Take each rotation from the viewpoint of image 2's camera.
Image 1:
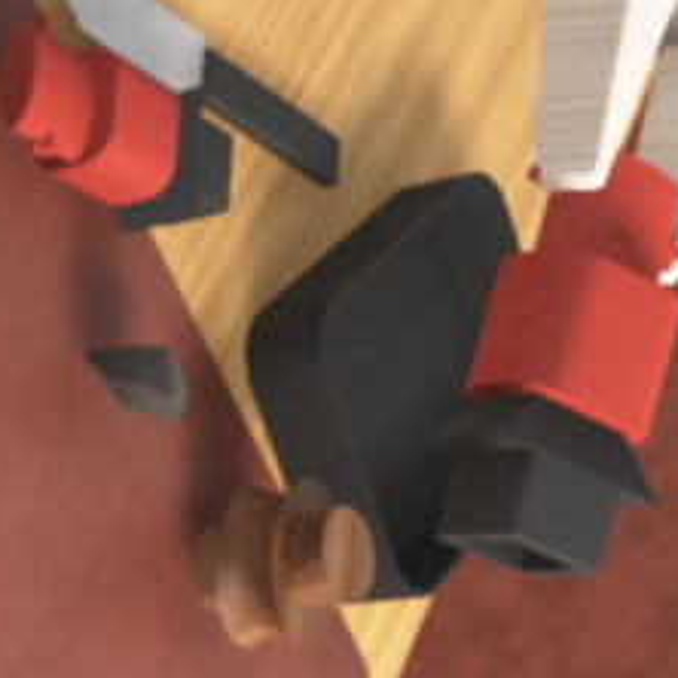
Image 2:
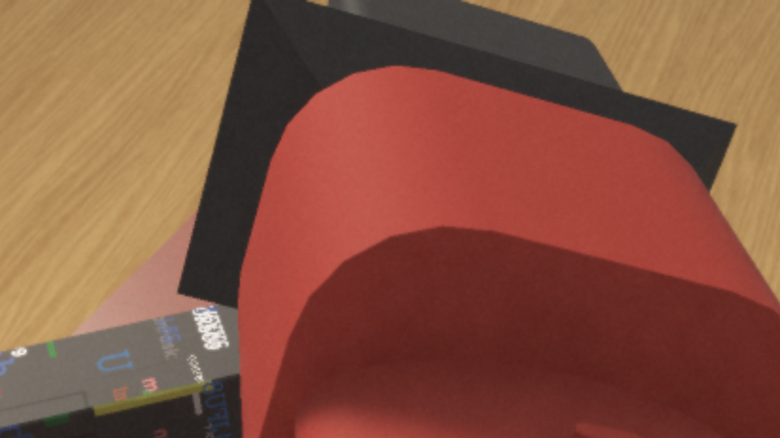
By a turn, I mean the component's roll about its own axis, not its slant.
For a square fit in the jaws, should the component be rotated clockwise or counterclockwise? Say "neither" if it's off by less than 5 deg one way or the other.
Counterclockwise
